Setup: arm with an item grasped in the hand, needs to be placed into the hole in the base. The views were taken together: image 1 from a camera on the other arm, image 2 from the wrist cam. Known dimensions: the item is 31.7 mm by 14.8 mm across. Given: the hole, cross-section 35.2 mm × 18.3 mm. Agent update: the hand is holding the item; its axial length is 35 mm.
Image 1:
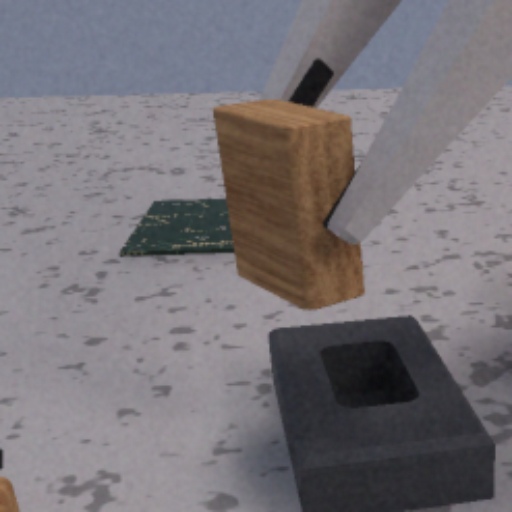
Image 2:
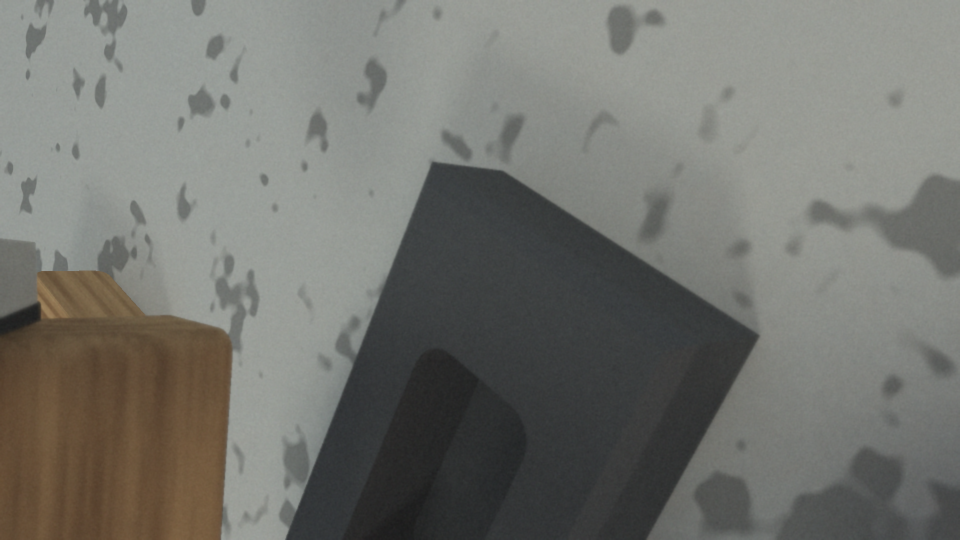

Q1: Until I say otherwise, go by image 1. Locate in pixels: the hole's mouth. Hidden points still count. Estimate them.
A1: (367, 372)

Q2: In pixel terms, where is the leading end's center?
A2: (299, 284)

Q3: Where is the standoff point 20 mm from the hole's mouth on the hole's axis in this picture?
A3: (363, 289)

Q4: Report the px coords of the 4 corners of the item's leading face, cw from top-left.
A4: (233, 274), (291, 259), (369, 294), (307, 312)

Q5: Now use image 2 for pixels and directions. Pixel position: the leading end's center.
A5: (187, 470)

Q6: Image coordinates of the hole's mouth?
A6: (423, 505)

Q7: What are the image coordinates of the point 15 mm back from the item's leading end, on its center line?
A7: (40, 495)

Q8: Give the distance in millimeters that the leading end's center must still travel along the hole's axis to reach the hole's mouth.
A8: 22.7 mm

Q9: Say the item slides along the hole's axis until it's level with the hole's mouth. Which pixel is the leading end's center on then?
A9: (351, 439)

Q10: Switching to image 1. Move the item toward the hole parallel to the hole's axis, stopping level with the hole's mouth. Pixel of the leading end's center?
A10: (307, 380)

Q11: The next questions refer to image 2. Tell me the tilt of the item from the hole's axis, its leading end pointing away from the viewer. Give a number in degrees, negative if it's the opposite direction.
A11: -1

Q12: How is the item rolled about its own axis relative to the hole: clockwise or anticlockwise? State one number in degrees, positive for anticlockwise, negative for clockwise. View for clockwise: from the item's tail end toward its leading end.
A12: 24

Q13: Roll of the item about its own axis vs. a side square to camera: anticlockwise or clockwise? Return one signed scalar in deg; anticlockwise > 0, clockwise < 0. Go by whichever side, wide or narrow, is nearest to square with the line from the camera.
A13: -19

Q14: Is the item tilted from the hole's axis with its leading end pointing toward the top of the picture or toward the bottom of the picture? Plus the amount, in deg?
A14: Down, 1°

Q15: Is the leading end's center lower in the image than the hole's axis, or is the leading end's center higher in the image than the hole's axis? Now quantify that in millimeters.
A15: Higher, 9.6 mm

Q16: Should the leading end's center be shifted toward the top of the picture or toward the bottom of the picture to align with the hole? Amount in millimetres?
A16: Down, 9.6 mm

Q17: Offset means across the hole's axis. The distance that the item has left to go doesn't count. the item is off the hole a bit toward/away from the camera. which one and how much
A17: away, 10.1 mm

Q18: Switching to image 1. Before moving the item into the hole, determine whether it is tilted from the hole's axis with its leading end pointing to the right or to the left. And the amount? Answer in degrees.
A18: Right, 2°

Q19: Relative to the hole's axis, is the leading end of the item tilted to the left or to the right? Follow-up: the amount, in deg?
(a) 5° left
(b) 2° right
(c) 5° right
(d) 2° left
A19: b
